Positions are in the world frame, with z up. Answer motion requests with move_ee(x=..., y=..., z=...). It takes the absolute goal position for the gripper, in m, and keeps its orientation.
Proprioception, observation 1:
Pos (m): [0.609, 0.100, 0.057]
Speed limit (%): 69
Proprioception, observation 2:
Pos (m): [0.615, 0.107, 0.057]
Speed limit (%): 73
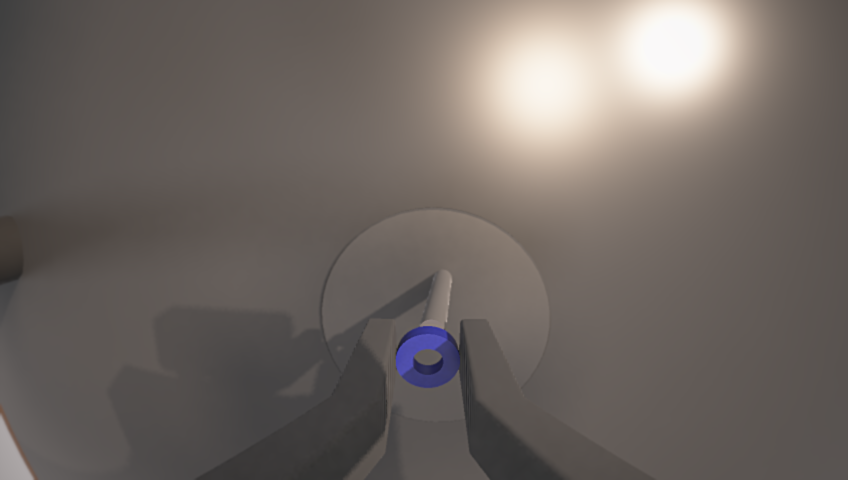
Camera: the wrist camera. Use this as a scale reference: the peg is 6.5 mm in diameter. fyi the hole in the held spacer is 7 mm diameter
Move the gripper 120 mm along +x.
move_ee(x=0.735, y=0.107, z=0.057)
